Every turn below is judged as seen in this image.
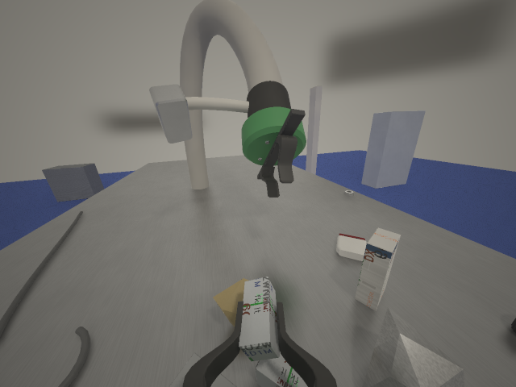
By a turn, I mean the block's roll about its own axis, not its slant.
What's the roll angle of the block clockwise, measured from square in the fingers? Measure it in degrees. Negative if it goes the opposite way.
-20
